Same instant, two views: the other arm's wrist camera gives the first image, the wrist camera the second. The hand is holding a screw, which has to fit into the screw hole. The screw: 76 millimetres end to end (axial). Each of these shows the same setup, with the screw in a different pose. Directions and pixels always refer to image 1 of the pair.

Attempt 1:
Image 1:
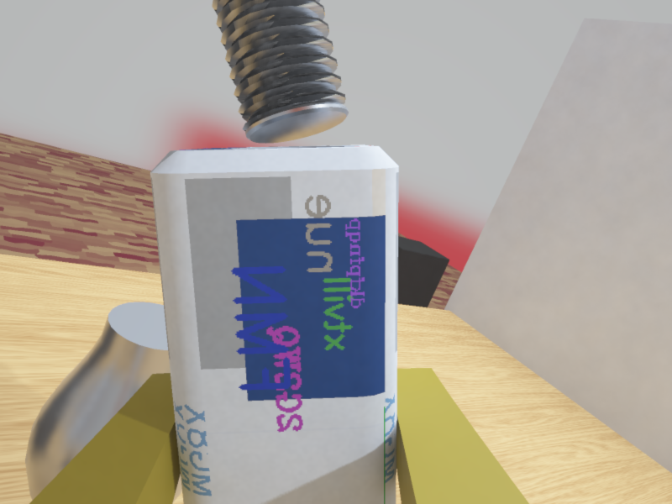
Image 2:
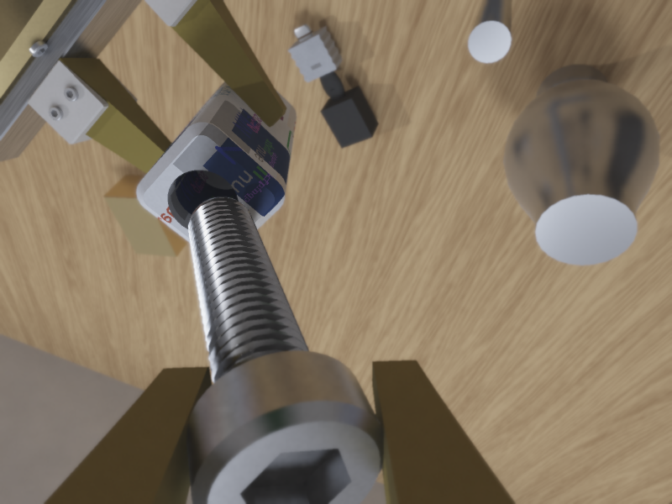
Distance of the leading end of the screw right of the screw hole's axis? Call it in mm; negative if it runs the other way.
0.6

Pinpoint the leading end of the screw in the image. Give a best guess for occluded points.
(298, 128)

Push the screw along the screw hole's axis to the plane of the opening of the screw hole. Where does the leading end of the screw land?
(299, 146)

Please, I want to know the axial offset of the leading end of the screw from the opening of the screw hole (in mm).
2.6 mm

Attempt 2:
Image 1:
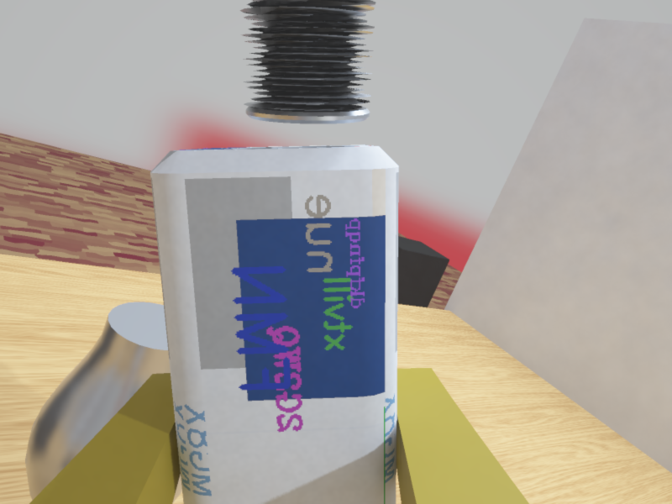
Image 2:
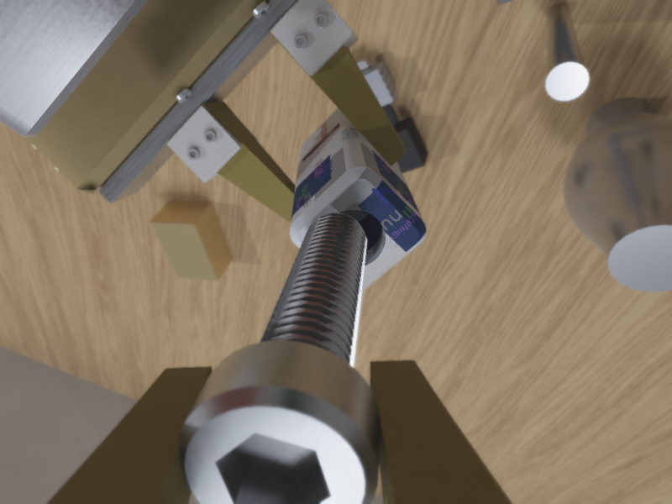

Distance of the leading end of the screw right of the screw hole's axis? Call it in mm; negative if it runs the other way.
1.8

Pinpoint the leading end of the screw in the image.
(308, 117)

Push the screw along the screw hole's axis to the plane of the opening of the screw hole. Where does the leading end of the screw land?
(309, 147)

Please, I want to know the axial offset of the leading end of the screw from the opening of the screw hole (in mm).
3.7 mm

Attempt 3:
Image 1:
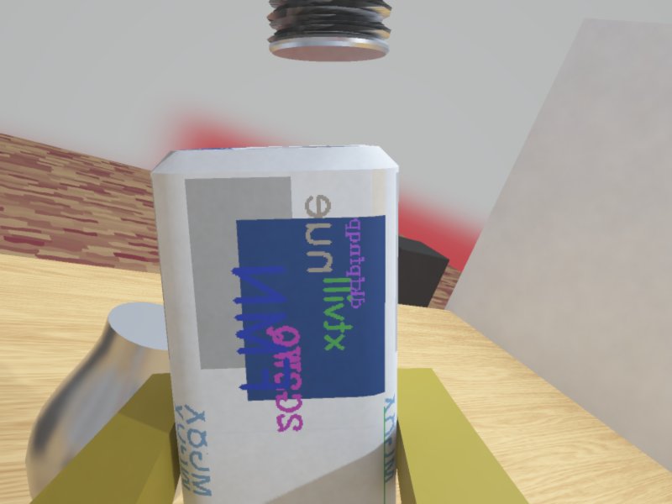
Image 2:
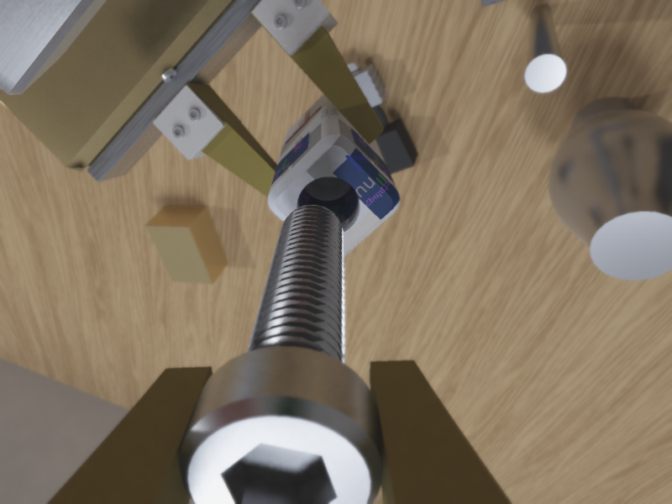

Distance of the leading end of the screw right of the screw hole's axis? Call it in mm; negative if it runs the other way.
4.9

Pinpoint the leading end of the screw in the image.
(329, 54)

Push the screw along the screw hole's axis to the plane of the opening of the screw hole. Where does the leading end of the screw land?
(331, 146)

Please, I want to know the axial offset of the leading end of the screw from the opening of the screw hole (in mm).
11.5 mm

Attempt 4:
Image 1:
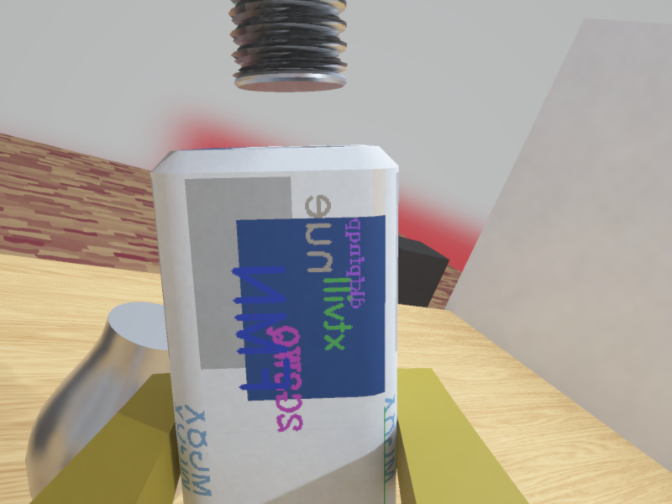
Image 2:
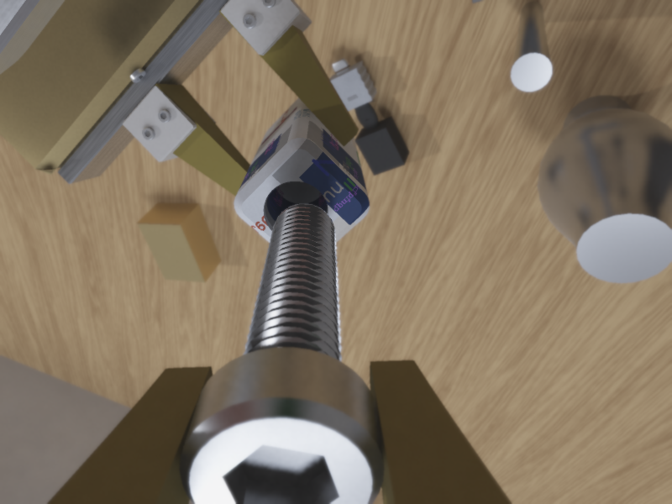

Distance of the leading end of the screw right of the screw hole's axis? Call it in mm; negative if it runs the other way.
-0.2

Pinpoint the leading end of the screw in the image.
(291, 87)

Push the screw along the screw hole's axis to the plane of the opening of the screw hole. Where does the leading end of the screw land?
(293, 146)

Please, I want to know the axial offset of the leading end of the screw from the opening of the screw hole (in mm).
8.1 mm

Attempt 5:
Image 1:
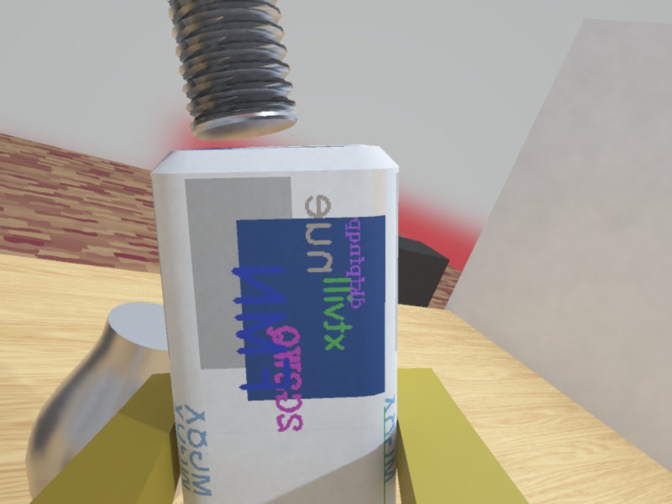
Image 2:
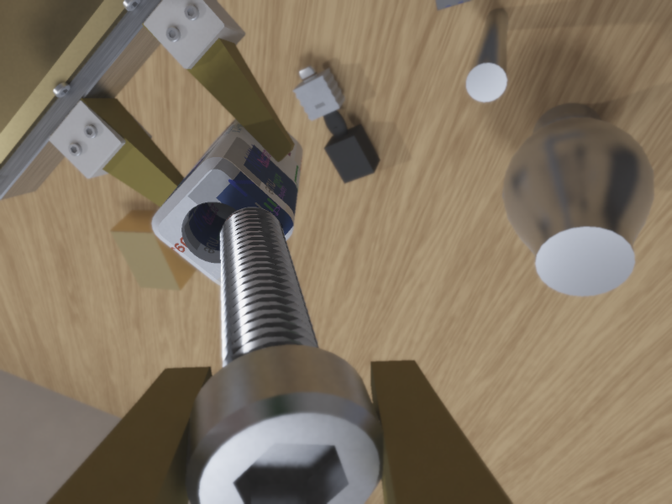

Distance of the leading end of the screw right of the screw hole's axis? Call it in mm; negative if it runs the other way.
-6.7

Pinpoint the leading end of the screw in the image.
(246, 130)

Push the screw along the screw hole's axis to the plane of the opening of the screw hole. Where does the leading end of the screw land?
(247, 147)

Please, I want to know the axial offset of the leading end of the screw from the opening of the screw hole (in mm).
2.4 mm

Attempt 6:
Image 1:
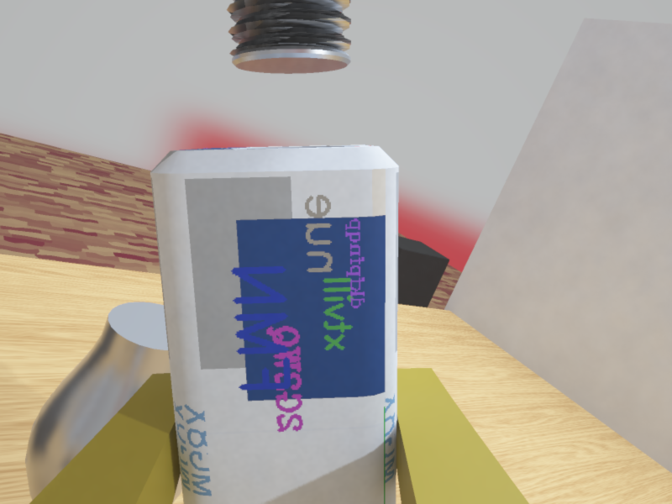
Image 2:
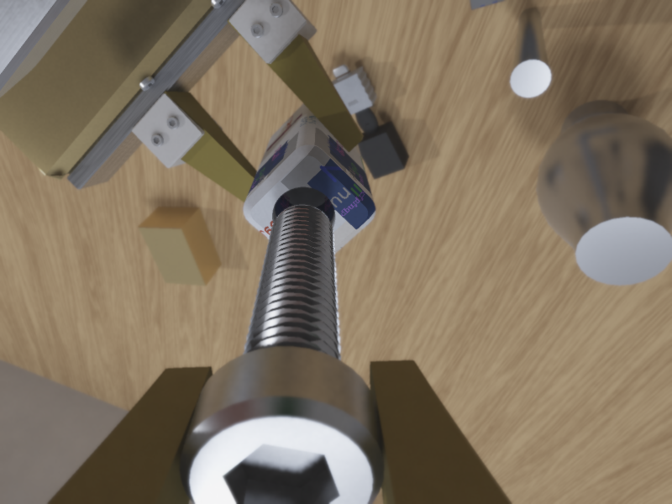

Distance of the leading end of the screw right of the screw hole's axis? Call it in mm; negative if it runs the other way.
0.0

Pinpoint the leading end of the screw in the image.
(292, 66)

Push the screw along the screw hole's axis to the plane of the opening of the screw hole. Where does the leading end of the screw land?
(295, 147)

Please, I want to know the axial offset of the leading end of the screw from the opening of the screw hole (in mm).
10.3 mm
